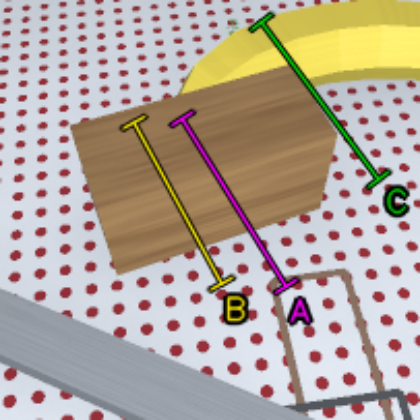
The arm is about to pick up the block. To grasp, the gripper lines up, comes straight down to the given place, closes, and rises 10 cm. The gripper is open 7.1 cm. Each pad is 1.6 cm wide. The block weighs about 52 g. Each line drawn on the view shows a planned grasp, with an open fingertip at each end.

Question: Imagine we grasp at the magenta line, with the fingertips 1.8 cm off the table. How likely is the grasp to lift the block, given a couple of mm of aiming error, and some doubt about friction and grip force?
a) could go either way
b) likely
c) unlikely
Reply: b
